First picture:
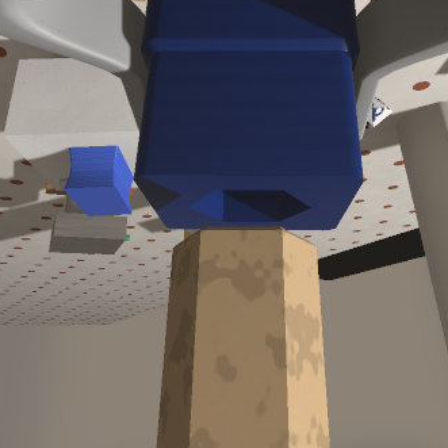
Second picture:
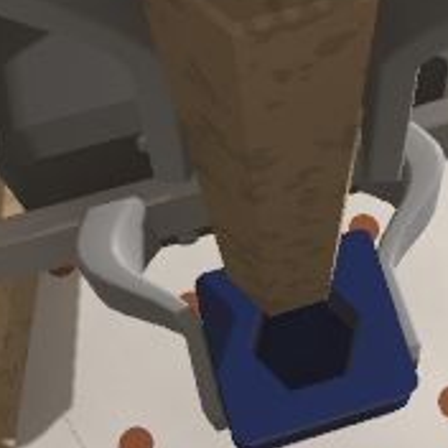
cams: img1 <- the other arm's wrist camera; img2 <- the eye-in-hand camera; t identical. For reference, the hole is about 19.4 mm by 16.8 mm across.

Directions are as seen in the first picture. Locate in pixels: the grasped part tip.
(244, 243)
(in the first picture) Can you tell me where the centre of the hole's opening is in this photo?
(249, 207)
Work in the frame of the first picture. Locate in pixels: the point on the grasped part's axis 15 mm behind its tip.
(243, 374)
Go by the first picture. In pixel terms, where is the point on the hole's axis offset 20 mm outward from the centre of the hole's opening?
(248, 348)
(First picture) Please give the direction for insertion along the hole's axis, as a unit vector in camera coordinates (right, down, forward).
[0.01, -0.89, 0.45]
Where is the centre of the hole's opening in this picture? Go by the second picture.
(304, 332)
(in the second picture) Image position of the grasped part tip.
(283, 260)
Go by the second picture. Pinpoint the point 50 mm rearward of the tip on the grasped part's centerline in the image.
(278, 139)
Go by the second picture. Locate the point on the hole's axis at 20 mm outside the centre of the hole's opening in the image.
(306, 312)
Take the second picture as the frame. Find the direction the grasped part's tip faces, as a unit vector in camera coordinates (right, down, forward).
[-0.02, 0.35, 0.94]
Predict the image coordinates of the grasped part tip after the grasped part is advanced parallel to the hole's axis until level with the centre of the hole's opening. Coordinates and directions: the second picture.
(284, 271)
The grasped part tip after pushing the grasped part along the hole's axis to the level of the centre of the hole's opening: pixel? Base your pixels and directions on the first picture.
(245, 184)
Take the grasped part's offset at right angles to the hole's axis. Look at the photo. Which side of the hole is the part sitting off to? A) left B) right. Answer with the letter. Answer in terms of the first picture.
A
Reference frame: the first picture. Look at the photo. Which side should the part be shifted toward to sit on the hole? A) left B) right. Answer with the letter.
B
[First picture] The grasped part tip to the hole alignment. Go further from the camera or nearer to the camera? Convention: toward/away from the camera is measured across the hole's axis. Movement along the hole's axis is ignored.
Further
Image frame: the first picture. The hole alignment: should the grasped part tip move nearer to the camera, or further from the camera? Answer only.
Further
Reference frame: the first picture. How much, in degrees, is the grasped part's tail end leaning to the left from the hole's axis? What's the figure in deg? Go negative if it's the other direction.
-1
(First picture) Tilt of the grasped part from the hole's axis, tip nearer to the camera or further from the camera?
Further
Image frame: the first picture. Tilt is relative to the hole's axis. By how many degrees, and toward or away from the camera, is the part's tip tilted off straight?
2 degrees, away from the camera.
